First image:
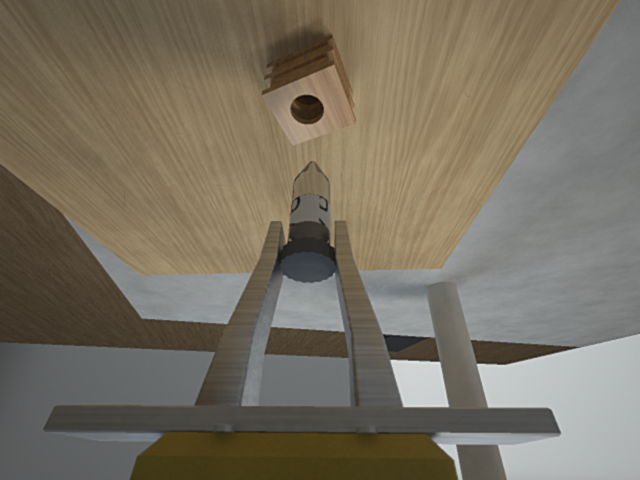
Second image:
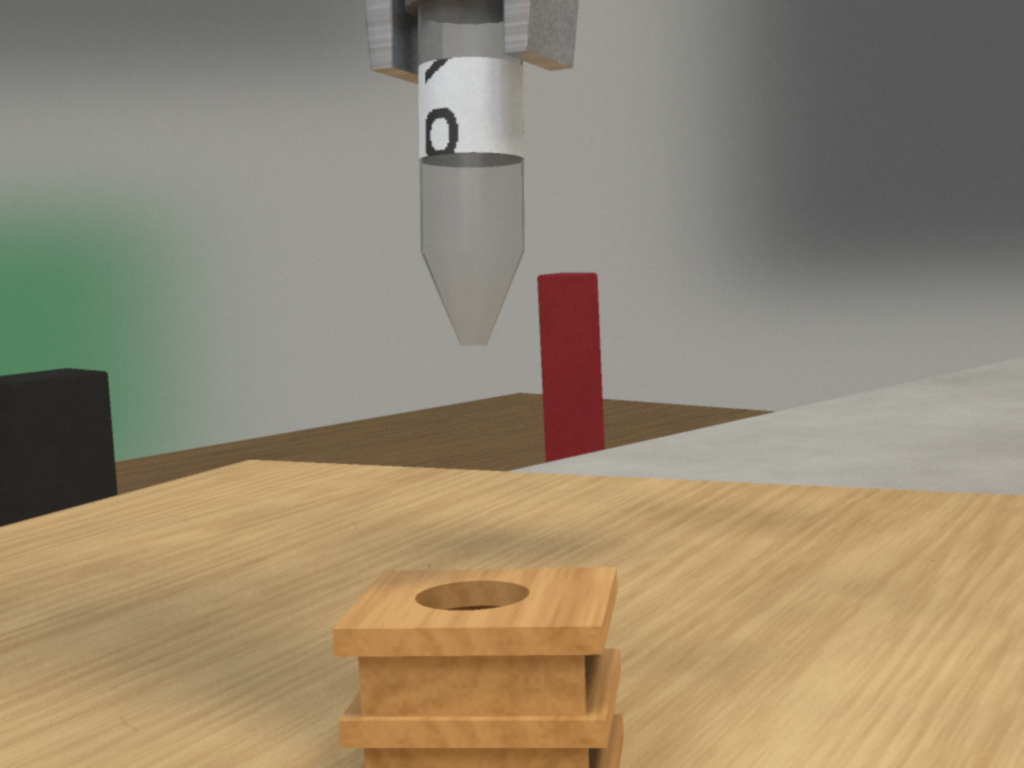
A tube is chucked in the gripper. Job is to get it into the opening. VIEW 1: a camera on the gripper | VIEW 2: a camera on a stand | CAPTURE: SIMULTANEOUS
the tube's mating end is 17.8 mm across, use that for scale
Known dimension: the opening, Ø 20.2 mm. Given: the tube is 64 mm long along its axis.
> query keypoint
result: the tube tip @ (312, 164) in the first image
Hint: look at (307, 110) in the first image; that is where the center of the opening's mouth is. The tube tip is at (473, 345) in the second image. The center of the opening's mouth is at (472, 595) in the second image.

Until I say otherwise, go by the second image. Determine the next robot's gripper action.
Tilt the tube's tail end 2° to the left and 6° toward the viewer, pivoting on its tip. Shift the tube 2 mm to the left and 3 mm away from the viewer. Then guide it straight in.

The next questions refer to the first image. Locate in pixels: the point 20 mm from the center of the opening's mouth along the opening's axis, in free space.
(306, 132)

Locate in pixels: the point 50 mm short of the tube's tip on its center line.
(309, 240)

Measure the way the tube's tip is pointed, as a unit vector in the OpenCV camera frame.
[0.01, -0.78, 0.63]

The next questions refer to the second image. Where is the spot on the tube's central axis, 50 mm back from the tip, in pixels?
(470, 51)

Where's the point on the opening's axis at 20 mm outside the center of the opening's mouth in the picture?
(466, 483)

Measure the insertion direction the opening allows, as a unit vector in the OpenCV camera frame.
[0.05, 0.99, 0.12]

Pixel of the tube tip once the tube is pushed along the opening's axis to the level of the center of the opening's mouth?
(486, 598)

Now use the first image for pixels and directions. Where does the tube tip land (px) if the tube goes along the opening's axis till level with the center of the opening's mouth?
(313, 111)

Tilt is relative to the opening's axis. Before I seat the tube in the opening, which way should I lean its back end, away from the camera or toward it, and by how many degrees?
Away from the camera, by 6 degrees.

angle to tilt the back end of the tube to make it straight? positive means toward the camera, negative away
-6°
